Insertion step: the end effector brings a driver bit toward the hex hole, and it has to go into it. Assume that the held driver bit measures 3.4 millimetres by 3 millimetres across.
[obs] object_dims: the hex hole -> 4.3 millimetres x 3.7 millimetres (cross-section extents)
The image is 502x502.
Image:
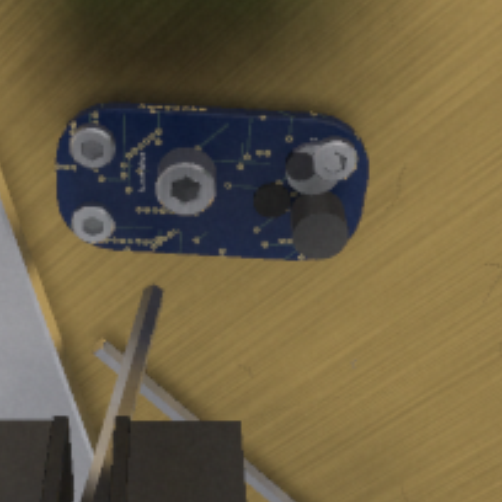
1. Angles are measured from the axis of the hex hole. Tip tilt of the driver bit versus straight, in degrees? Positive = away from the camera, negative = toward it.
+3°
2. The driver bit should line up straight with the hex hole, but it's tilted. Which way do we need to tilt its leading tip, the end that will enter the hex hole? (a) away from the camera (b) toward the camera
b
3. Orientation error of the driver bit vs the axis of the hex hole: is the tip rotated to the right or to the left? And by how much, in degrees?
Right, 6°
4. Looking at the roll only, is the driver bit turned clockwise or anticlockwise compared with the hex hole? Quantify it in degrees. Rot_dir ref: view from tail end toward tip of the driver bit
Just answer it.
Anticlockwise, 2°
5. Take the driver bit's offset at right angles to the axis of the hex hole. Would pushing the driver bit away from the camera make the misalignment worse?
Yes
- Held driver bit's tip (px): (154, 293)
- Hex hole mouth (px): (185, 191)
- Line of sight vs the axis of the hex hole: 30°
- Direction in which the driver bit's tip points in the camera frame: [0.14, -0.54, 0.83]
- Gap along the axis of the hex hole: 1 mm
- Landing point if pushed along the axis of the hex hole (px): (154, 288)
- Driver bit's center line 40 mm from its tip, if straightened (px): (135, 488)
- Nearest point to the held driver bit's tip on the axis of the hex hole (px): (185, 195)
